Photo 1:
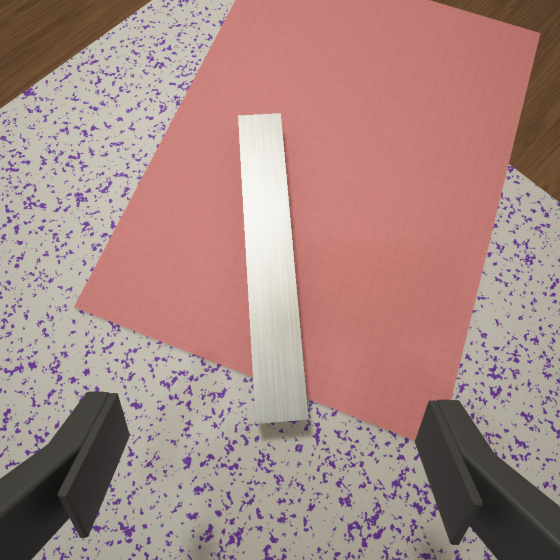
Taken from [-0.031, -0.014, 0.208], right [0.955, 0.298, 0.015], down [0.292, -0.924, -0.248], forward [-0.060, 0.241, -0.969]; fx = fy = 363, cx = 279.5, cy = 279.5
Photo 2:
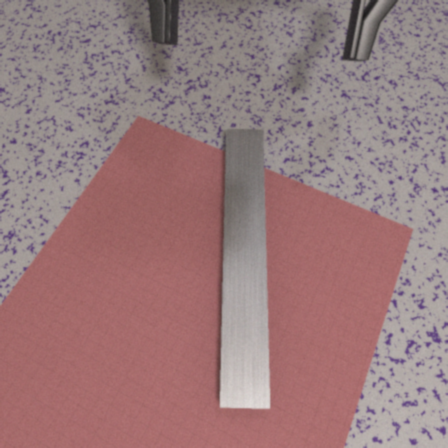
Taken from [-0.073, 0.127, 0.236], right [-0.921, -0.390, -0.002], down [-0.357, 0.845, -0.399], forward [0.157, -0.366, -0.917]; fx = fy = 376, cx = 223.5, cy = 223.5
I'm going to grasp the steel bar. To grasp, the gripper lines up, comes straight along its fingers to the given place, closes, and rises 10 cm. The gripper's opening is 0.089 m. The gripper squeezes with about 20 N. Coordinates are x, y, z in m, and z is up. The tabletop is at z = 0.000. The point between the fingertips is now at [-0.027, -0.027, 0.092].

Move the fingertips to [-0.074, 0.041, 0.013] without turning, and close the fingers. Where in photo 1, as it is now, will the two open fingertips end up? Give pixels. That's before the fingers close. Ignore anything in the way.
[153, 250] and [310, 254]

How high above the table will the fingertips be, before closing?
0.013 m

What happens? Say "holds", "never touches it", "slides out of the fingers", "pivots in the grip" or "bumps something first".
holds
